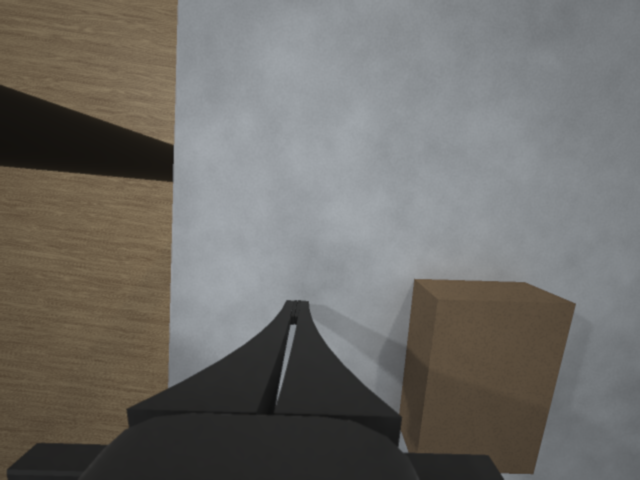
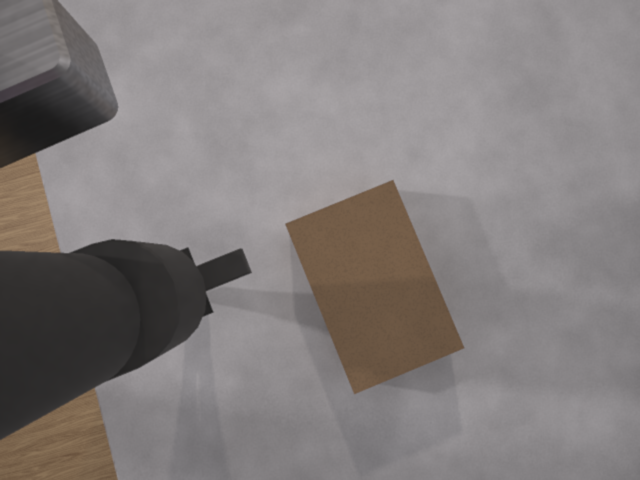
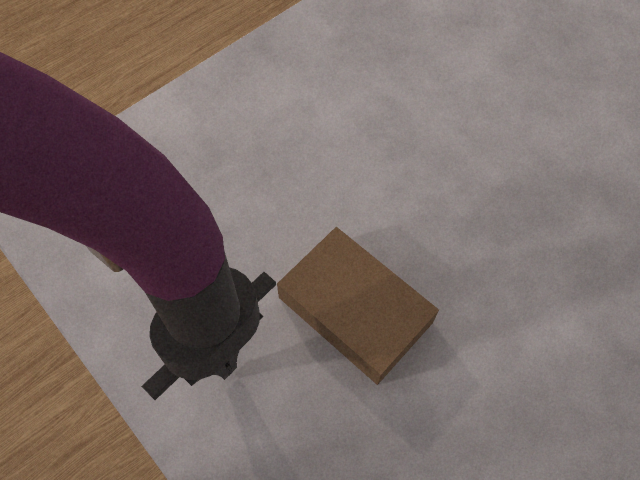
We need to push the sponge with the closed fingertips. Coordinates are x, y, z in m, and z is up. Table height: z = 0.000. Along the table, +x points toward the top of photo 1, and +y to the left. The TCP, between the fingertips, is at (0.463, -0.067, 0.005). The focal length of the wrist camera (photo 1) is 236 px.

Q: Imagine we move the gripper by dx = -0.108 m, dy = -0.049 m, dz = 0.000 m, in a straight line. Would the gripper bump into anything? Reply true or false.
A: false
